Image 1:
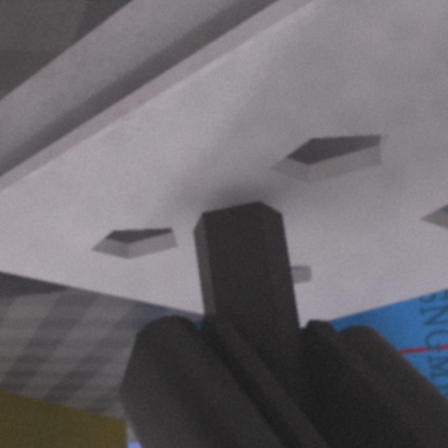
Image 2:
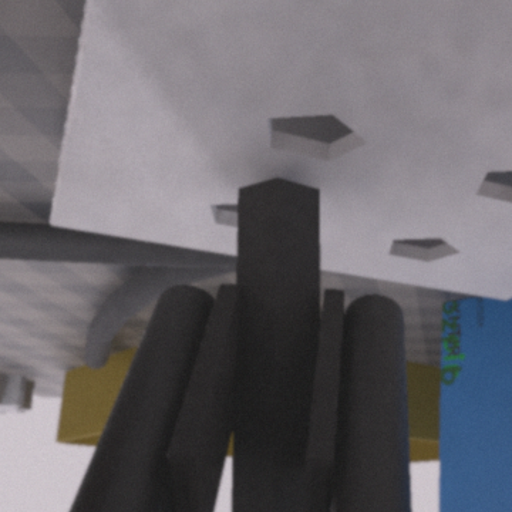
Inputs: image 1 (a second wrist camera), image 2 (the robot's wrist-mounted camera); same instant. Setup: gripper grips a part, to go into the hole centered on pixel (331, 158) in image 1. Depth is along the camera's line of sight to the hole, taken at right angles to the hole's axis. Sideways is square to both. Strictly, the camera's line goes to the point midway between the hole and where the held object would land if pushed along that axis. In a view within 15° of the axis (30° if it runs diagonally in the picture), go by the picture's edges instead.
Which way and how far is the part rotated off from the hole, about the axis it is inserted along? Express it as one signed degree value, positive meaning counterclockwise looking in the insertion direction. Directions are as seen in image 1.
+21°
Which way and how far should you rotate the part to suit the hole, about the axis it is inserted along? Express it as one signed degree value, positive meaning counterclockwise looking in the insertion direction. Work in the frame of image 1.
-21°
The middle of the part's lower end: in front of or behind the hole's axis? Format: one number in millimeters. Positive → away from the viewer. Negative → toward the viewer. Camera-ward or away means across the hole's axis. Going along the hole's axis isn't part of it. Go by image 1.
6.9
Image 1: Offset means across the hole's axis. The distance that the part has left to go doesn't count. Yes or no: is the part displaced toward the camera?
No
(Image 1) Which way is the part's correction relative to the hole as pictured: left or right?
Right
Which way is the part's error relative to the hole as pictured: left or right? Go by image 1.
Left
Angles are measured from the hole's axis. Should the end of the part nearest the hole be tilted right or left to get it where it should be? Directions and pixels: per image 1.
right
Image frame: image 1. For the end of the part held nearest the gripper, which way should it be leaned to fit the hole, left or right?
left
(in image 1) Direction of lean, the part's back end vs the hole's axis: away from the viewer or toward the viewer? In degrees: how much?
3 degrees away
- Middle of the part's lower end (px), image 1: (235, 218)
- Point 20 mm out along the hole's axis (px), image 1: (357, 350)
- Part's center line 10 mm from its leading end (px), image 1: (247, 303)
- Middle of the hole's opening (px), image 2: (313, 137)
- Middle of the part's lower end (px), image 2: (280, 193)
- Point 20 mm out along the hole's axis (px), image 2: (302, 317)
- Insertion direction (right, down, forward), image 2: [0.02, -0.97, 0.26]
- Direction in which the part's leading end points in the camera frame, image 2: [-0.04, -0.97, 0.23]
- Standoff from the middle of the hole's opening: 2.0 mm
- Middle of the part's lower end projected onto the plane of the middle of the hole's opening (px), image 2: (281, 177)
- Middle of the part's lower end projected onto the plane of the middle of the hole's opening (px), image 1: (233, 201)
